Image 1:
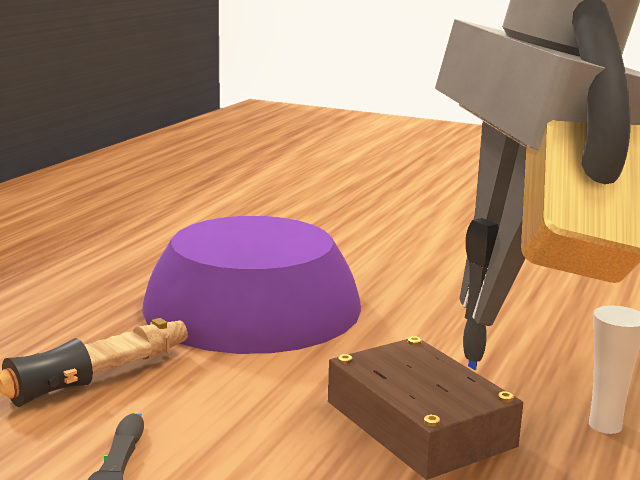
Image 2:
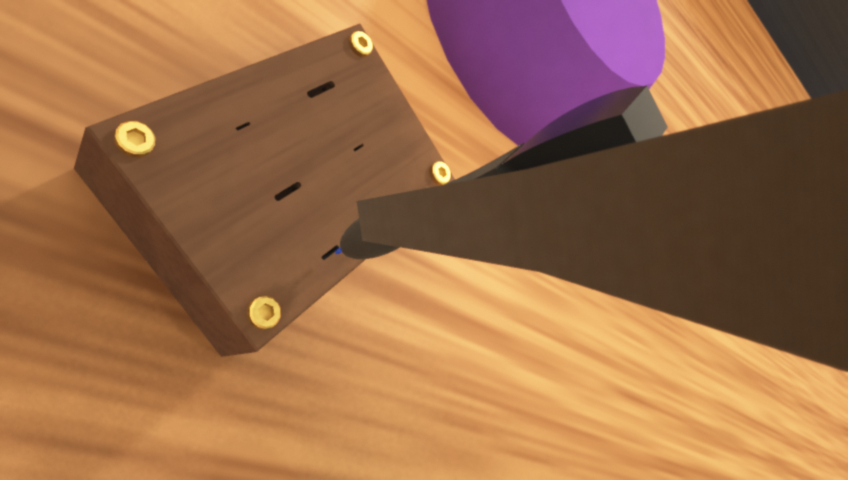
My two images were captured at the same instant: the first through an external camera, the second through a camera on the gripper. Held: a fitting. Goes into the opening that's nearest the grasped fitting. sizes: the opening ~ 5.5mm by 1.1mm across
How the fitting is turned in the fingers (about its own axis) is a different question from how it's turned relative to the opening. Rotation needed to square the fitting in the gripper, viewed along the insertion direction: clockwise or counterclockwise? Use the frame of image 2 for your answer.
Clockwise
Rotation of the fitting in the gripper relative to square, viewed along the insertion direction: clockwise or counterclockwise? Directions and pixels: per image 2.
Counterclockwise
